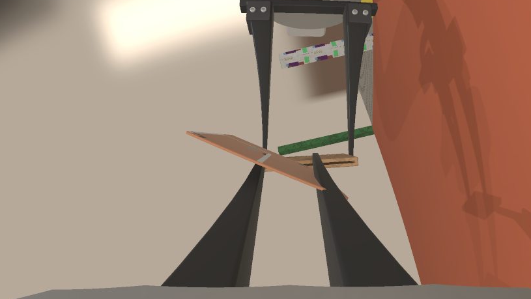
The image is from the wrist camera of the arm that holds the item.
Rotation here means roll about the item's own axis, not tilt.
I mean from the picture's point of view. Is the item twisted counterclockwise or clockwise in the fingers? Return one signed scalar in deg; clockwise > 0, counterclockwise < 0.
23

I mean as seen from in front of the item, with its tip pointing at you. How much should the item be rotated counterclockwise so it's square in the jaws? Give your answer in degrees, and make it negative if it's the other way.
-23

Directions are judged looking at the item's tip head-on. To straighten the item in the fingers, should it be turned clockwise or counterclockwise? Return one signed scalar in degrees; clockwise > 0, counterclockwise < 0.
23
